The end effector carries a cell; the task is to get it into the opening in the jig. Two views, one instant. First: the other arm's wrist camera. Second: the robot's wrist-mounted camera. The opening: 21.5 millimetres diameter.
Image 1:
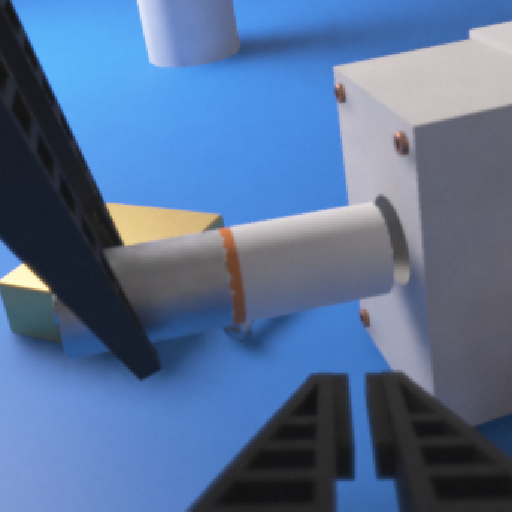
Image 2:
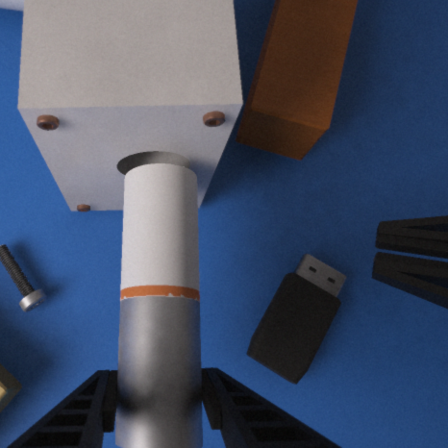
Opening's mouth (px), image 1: [390, 239]
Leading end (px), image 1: [379, 247]
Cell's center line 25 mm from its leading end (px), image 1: [273, 267]
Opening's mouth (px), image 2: [153, 166]
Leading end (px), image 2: [160, 178]
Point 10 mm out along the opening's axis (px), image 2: [154, 198]
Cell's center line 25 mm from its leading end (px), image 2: [160, 262]
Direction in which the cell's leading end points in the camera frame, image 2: [0.02, -0.94, 0.33]
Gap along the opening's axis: 4 mm
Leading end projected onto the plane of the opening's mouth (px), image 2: [160, 166]
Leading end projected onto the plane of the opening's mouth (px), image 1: [394, 243]
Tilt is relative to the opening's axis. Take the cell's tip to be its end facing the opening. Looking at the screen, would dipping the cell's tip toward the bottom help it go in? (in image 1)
No
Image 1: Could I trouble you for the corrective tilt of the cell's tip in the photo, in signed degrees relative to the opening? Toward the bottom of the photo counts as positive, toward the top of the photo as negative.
-4°
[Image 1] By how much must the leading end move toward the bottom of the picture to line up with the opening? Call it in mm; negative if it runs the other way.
-1
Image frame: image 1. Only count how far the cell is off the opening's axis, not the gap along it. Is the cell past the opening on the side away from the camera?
No
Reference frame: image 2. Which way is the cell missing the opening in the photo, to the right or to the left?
It's missing it to the right.
